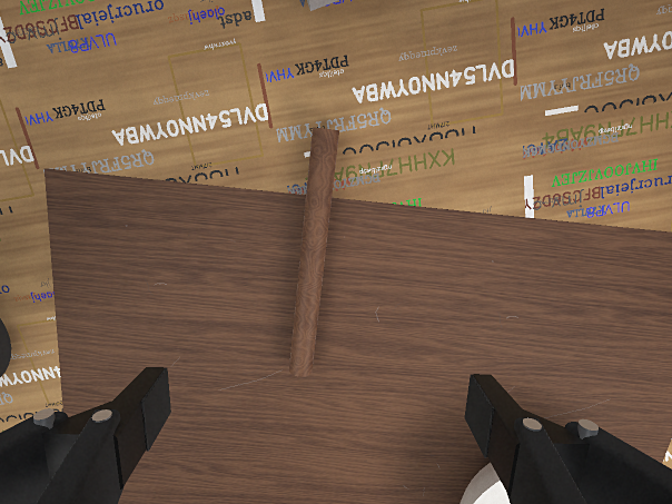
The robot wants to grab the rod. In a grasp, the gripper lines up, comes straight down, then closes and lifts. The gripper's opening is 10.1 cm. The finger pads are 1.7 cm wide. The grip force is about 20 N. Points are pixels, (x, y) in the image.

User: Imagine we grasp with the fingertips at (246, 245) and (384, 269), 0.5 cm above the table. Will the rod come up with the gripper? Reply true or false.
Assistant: true
